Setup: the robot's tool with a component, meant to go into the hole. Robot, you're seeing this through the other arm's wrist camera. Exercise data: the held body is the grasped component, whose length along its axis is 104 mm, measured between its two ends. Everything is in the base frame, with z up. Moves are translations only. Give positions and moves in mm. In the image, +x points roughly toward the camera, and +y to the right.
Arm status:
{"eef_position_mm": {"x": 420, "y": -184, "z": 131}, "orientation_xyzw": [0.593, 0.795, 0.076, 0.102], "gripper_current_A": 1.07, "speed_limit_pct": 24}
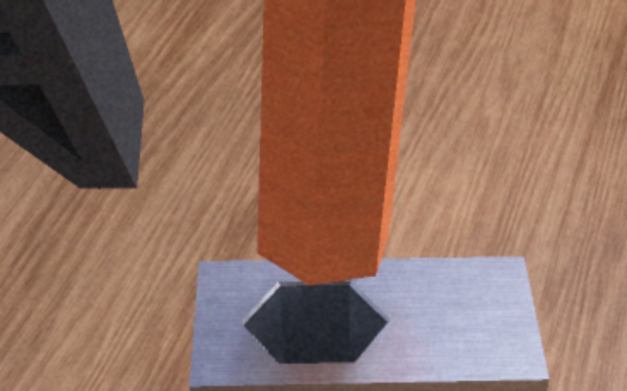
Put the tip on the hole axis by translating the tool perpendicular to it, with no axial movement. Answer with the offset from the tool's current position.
{"x": 11, "y": -2, "z": 0}
